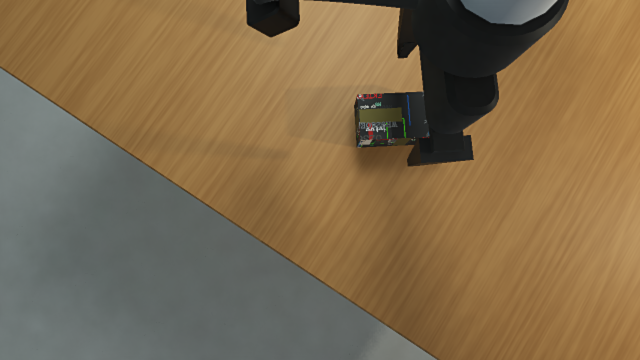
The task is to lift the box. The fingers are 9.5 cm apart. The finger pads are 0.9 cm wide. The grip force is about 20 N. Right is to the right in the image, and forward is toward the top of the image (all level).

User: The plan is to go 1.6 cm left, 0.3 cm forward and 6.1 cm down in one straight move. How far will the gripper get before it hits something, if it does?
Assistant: About 5.9 cm
